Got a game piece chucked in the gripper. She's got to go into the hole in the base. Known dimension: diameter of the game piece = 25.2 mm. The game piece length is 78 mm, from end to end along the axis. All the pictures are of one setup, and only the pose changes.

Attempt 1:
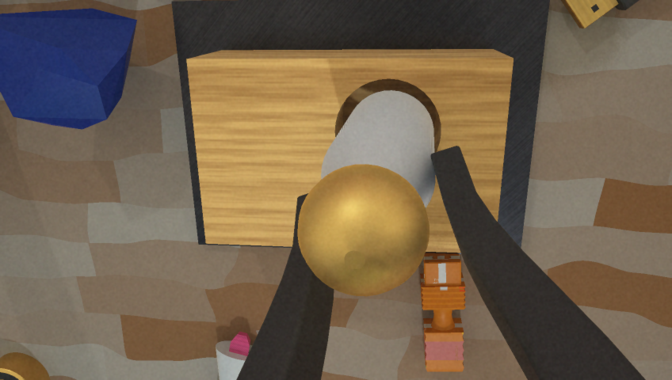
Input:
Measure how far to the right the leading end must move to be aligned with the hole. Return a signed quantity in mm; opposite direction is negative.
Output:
-0.7
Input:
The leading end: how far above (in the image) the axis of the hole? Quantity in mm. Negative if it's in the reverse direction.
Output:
0.0
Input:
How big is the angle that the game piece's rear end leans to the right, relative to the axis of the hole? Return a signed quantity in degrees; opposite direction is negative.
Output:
-3.1
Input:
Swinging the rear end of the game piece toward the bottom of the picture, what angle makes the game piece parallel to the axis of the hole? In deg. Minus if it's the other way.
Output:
-1.2
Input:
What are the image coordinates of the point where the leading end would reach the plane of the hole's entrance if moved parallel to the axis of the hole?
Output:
(389, 132)
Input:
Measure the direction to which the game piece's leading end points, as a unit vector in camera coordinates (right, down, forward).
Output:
[0.16, -0.35, 0.92]
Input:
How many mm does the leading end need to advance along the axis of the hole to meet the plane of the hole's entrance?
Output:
Can't tell exactly from nearly end-on: probably 0 to 5 mm. A look from the side would settle it.

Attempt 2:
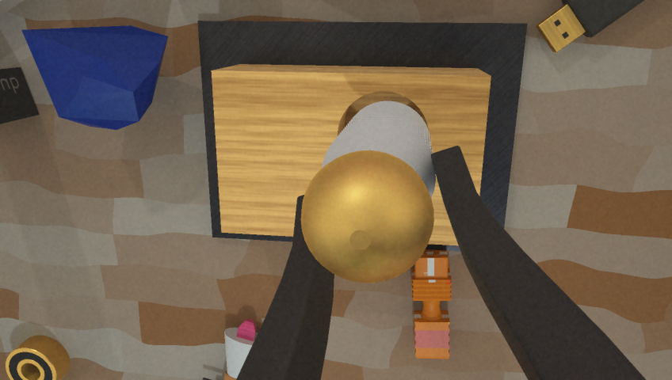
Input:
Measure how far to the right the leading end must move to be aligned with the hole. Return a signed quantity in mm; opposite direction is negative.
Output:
-2.1
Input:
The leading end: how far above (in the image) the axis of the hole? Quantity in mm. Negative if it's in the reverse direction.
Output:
3.0
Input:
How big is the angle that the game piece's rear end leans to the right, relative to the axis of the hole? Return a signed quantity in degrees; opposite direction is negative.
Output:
-1.2
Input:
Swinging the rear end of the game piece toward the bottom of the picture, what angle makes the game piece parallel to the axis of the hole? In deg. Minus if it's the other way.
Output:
1.5
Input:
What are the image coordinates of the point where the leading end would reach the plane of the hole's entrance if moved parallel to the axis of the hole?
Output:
(389, 128)
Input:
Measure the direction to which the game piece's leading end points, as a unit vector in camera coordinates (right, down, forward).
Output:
[0.14, -0.27, 0.95]
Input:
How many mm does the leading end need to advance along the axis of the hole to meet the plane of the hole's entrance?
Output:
Can't tell exactly from nearly end-on: probably 10 to 29 mm. A look from the side would settle it.
